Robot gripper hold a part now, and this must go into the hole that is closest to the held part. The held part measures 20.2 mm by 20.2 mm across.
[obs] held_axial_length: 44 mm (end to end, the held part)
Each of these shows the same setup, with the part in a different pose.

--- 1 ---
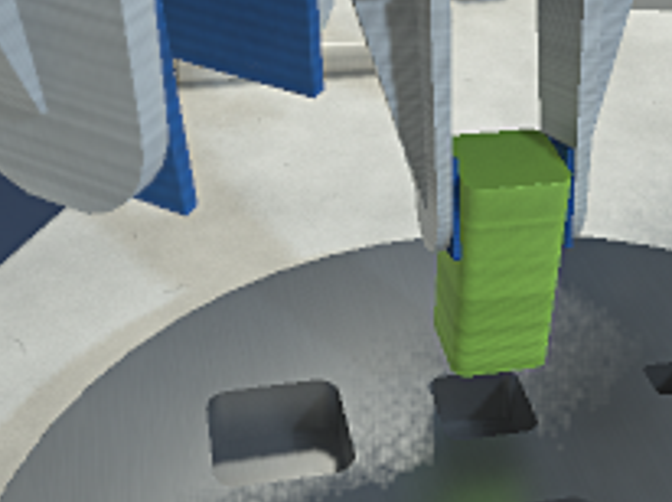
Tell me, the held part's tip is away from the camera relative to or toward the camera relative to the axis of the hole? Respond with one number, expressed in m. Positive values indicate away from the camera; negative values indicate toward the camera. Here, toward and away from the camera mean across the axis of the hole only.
0.0000

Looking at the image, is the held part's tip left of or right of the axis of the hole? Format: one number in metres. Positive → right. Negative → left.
0.0000

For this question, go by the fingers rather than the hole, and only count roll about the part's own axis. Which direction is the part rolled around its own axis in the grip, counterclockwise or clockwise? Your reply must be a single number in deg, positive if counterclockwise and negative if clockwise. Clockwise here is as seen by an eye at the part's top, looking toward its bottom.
0

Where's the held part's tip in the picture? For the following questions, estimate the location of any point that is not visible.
(488, 341)

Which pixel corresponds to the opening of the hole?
(482, 403)

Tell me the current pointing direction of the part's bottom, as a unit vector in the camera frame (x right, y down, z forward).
[-0.03, 0.77, 0.64]

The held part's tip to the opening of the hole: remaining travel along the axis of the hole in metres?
0.0178 m

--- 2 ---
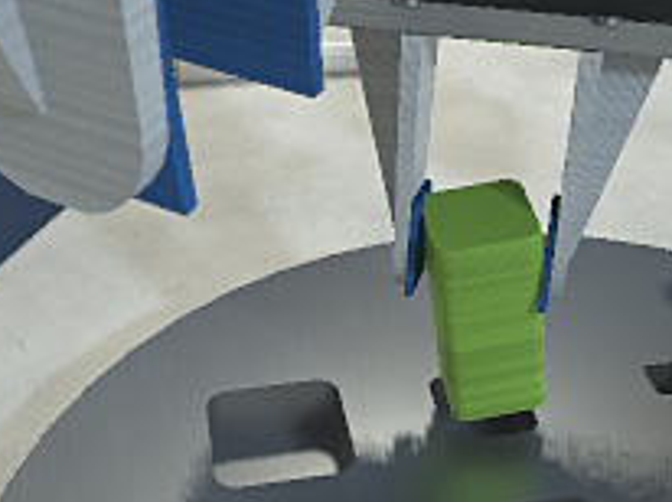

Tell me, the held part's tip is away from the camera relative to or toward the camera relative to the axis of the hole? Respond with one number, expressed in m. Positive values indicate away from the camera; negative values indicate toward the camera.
-0.0020

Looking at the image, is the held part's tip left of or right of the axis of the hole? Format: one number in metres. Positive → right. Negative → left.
0.0016

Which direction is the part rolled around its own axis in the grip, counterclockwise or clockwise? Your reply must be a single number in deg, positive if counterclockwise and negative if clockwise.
19

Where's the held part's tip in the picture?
(491, 382)

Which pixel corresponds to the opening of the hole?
(482, 403)

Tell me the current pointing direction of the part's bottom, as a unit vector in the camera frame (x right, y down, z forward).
[0.10, 0.74, 0.66]

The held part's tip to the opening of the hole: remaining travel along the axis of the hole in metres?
0.0082 m

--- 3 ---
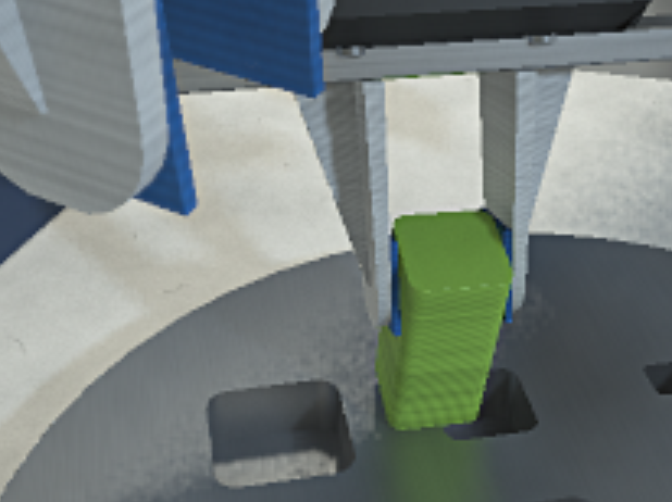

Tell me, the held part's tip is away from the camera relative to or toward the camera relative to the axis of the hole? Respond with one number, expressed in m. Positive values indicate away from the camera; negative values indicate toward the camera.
0.0007

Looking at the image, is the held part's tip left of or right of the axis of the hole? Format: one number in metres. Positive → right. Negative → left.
-0.0126

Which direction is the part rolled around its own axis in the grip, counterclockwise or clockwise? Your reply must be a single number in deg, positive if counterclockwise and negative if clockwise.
0

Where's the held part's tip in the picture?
(426, 389)

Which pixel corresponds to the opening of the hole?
(482, 403)

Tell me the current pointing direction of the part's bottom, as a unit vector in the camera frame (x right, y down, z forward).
[-0.11, 0.64, 0.76]

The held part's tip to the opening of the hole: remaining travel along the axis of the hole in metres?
0.0023 m

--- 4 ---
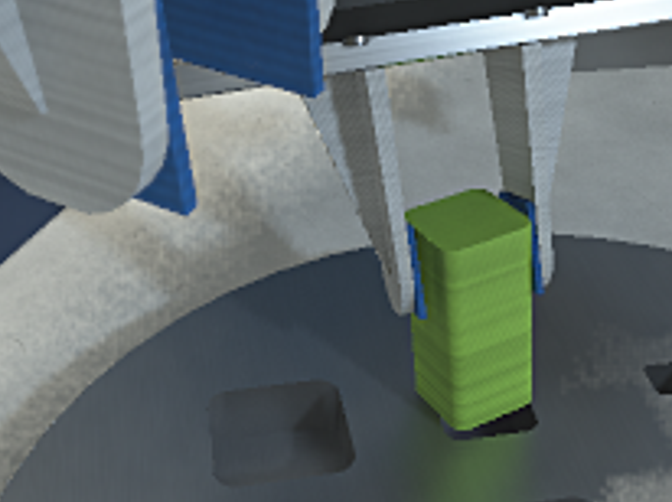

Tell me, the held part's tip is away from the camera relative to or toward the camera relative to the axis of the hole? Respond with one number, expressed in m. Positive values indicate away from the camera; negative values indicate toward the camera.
0.0010

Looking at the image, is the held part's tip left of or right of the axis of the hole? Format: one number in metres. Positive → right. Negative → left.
-0.0022

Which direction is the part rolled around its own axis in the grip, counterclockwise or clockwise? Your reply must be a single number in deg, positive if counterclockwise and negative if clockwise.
14

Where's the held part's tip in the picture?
(473, 393)

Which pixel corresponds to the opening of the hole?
(482, 403)

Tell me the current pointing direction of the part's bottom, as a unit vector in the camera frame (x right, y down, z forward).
[0.06, 0.81, 0.58]

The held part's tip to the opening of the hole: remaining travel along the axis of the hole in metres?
0.0019 m

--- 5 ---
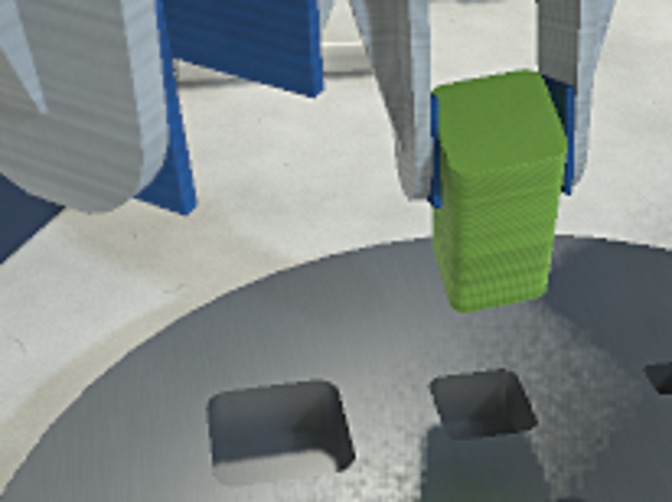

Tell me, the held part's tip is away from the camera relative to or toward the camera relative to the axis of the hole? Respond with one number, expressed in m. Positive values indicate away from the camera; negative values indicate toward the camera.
0.0046

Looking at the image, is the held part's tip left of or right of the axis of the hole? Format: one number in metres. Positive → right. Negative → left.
-0.0014

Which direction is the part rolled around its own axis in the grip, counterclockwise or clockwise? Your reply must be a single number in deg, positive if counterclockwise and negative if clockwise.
1

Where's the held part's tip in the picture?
(488, 265)

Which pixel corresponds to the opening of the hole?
(482, 403)

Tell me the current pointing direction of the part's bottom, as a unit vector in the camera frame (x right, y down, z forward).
[0.02, 0.49, 0.87]

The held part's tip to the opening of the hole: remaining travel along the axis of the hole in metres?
0.0339 m

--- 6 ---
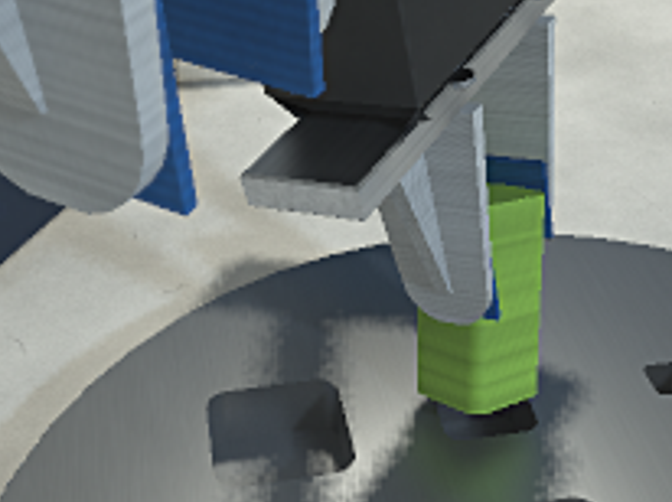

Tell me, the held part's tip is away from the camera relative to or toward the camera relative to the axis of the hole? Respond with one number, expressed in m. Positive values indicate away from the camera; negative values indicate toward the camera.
-0.0015

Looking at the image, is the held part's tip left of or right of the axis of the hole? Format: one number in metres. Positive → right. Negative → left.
-0.0016

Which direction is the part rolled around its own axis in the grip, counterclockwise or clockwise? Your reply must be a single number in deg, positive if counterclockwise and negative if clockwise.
-19

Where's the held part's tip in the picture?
(476, 391)

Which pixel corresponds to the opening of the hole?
(482, 403)

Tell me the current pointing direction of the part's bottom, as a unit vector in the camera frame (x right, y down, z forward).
[0.00, 0.94, 0.34]

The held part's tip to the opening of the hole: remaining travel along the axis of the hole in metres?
0.0046 m

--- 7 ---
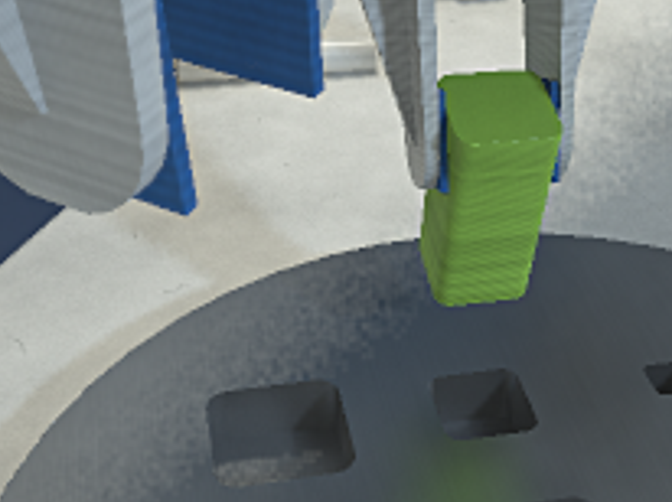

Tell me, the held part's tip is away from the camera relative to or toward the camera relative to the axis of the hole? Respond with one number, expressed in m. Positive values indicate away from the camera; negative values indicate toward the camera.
0.0146

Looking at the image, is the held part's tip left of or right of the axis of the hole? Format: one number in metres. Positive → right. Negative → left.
-0.0049

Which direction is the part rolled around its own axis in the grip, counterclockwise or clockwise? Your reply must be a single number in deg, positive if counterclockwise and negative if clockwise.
0

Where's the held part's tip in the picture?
(471, 267)

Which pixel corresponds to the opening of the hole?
(482, 403)

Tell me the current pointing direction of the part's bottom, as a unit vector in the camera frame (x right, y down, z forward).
[-0.08, 0.62, 0.78]

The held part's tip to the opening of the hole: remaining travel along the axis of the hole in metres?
0.0259 m

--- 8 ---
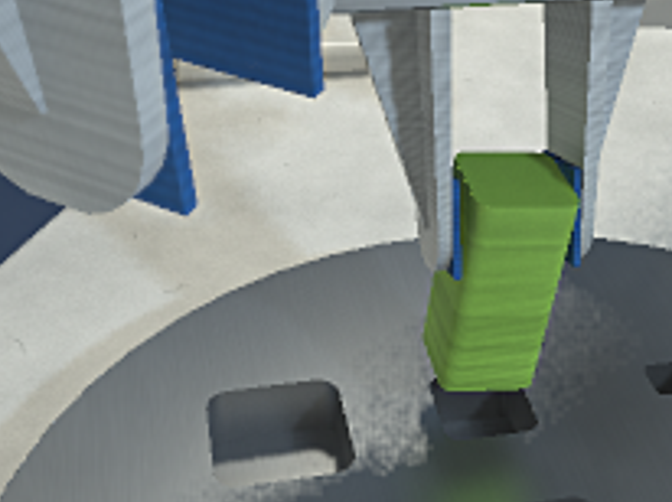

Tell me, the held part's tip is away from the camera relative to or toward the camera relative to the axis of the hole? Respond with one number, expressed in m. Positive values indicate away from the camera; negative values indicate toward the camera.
-0.0019

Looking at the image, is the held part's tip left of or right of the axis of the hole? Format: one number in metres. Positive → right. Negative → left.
-0.0022

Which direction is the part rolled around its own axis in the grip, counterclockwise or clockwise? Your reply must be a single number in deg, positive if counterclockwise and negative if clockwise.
0

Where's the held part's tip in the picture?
(476, 358)

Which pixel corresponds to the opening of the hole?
(482, 403)

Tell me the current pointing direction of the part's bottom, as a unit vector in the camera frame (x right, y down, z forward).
[-0.14, 0.77, 0.62]

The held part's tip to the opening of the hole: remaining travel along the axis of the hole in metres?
0.0142 m
